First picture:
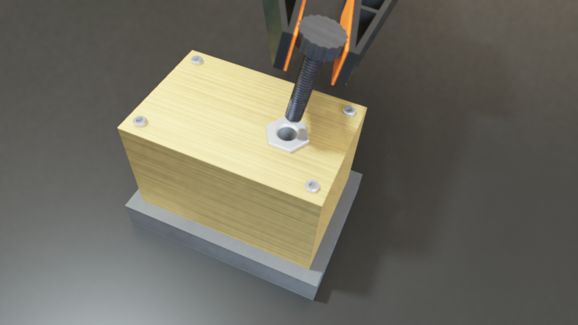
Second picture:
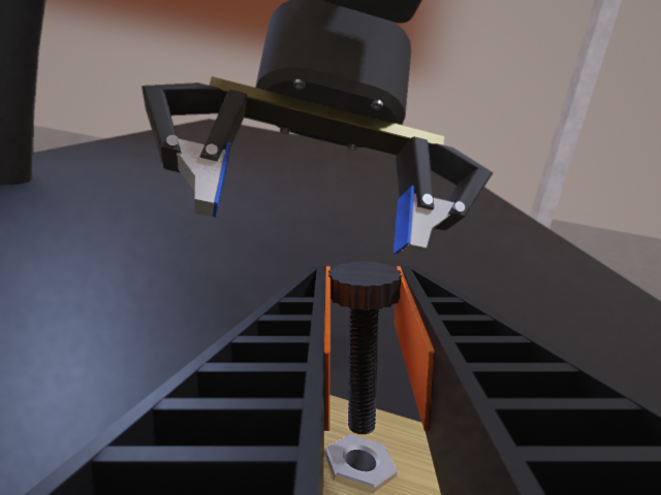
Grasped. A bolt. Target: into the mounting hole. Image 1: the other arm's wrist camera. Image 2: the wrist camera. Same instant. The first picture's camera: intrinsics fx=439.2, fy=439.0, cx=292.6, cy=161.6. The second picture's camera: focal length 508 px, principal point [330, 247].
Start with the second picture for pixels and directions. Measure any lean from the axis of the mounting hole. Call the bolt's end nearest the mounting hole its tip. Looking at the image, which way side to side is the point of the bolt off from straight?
Right
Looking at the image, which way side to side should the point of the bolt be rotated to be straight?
Left
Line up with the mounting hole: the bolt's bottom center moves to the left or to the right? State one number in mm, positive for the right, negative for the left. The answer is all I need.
+1.5
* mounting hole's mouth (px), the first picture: [287, 132]
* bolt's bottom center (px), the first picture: [293, 117]
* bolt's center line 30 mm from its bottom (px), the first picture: [318, 46]
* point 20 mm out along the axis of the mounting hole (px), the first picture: [290, 88]
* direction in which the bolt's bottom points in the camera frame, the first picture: [-0.24, 0.59, 0.77]
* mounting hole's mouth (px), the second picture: [361, 457]
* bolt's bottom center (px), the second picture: [361, 426]
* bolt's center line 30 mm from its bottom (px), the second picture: [364, 297]
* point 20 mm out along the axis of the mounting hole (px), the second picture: [380, 379]
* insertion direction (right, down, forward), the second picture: [-0.18, 0.94, 0.29]
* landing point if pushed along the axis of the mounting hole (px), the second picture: [354, 456]
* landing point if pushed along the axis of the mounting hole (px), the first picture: [291, 133]
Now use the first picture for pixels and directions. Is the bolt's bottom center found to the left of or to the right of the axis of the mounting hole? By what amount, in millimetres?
right, 1.5 mm
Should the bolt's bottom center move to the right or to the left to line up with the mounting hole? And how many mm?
left, 1.5 mm
